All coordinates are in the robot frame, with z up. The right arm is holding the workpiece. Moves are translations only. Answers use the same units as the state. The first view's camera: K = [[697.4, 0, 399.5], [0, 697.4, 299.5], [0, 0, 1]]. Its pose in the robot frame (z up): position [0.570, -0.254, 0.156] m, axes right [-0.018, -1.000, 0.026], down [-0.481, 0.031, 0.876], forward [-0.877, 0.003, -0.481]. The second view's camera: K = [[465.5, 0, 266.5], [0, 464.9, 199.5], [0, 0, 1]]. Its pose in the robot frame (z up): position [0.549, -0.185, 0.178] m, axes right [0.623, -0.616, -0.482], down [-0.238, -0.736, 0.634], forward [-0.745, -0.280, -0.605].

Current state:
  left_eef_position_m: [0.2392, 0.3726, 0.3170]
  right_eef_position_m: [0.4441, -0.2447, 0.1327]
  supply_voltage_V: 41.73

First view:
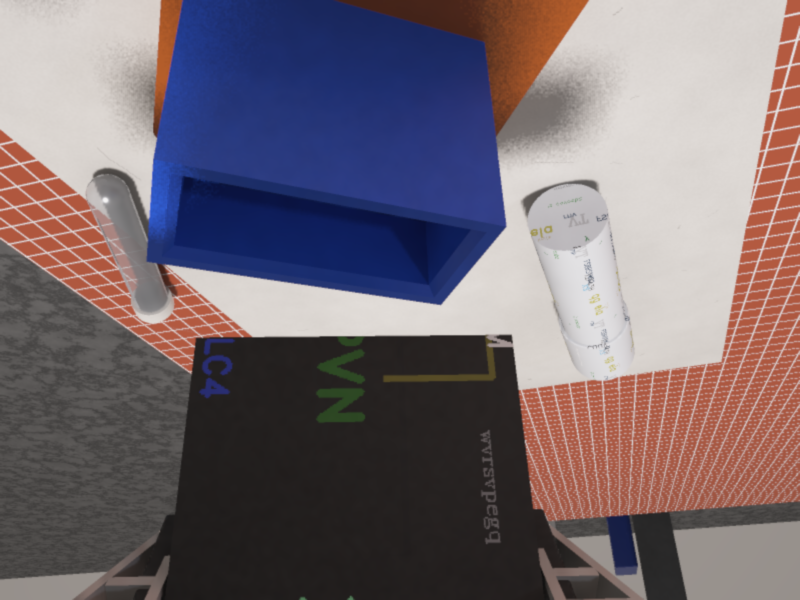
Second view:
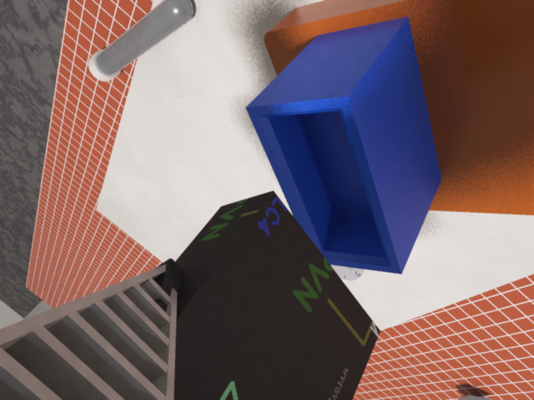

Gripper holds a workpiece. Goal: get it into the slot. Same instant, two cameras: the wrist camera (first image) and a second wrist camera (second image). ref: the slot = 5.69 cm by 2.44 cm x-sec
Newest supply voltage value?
41.73 V
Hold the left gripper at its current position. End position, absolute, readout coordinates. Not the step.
[0.2392, 0.3726, 0.3170]
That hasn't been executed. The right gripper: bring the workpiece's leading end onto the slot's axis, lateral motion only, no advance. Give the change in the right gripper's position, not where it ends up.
[0.0020, 0.0071, 0.0000]
